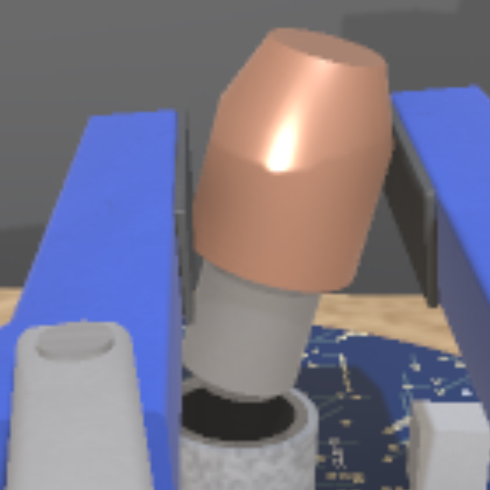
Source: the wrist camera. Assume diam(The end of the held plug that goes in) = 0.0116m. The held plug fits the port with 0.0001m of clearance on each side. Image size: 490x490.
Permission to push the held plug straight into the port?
Not yet. Swing the held plug's tail end 13° to the left, pivoting on its leading end. Shift the held plug 3 mm toward the viewer. Then push it straight in.
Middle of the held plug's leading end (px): x=233, y=381
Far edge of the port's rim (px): x=235, y=384
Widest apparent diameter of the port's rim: 123 px
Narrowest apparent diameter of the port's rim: 58 px
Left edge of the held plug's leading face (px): x=193, y=371
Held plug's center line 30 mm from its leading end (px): x=314, y=93
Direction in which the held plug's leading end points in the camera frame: [-0.22, 0.92, 0.34]
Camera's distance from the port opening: 14.0 cm
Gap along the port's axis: 2 mm
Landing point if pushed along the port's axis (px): x=232, y=399
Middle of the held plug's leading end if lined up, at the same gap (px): x=235, y=393
